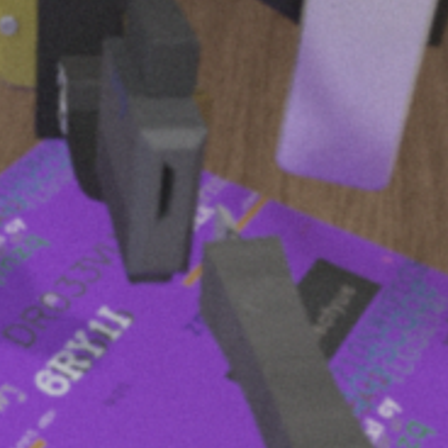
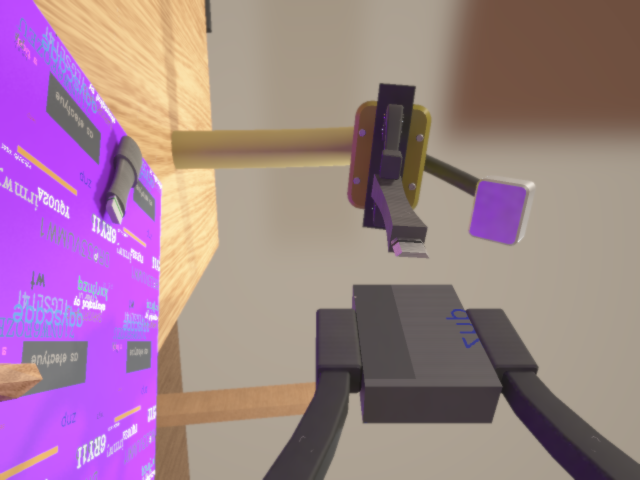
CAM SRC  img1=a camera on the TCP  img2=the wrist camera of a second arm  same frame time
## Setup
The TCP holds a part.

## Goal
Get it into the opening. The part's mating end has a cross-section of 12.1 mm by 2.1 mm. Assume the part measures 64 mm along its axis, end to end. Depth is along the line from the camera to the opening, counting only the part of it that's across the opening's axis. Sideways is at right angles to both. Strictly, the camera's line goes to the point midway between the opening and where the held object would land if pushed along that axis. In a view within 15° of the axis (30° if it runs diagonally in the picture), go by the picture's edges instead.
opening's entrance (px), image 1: [166, 193]
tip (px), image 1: [220, 233]
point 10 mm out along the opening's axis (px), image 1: [178, 225]
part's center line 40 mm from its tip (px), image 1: [300, 415]
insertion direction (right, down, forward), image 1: [-0.16, -0.60, 0.78]
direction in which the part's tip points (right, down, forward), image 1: [-0.17, -0.61, 0.78]
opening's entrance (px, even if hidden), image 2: [411, 298]
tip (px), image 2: [413, 255]
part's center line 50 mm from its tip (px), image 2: [390, 197]
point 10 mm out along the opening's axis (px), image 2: [405, 279]
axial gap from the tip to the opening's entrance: 18.7 mm
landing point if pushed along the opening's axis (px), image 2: [426, 286]
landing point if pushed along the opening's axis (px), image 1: [193, 172]

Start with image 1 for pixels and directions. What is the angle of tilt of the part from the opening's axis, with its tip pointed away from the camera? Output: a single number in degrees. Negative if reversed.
-0.6

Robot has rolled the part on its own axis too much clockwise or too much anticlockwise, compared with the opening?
anticlockwise

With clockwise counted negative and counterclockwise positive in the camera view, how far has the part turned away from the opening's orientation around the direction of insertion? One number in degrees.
+3.9°

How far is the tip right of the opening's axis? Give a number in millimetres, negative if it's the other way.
5.5

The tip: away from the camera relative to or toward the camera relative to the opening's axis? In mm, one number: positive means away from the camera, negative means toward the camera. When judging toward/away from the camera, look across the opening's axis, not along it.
-1.7

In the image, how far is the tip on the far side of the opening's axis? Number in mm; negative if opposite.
-1.7
